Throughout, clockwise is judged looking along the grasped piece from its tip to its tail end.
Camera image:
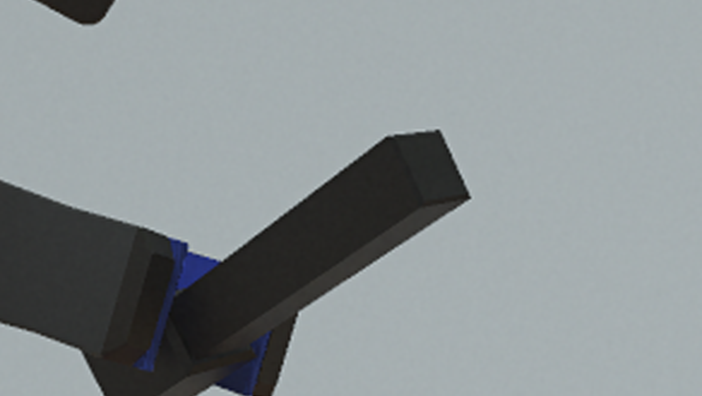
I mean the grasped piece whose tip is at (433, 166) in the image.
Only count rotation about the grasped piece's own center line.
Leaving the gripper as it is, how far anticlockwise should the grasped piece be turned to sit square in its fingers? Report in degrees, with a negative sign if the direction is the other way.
-24

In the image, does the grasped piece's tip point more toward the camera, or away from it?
toward

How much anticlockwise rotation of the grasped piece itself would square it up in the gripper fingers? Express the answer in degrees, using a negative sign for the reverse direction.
-24
